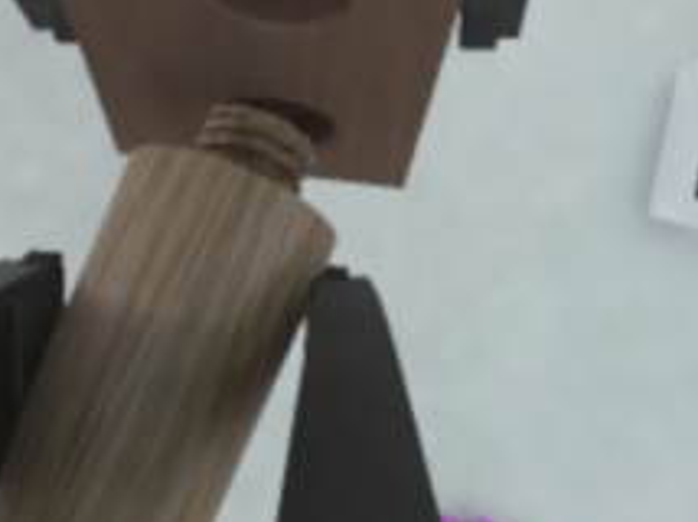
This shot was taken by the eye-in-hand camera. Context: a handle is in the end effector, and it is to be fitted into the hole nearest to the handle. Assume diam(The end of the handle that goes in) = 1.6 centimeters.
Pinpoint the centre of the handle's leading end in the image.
(263, 133)

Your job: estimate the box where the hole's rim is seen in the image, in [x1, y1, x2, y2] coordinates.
[217, 101, 333, 152]

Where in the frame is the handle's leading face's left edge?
(213, 114)

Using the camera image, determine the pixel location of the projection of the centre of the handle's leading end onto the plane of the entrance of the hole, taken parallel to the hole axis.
(266, 113)

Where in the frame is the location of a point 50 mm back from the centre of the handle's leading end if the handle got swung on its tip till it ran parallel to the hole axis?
(208, 509)

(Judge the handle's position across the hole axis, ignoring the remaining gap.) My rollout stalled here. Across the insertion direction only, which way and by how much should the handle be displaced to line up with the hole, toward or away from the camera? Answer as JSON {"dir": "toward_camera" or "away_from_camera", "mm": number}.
{"dir": "away_from_camera", "mm": 4.3}

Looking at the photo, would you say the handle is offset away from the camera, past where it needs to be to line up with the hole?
No

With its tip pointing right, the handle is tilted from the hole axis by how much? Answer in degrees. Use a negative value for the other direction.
14
